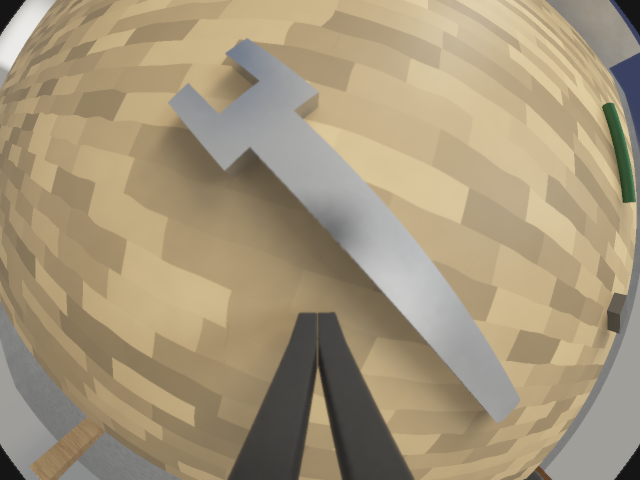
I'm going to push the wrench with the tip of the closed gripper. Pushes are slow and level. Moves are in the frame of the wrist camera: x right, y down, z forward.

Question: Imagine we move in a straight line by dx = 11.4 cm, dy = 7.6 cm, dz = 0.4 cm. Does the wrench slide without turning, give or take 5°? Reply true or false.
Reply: true

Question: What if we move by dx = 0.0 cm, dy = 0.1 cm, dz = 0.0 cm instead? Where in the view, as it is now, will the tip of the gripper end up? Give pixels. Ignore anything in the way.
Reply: (317, 329)
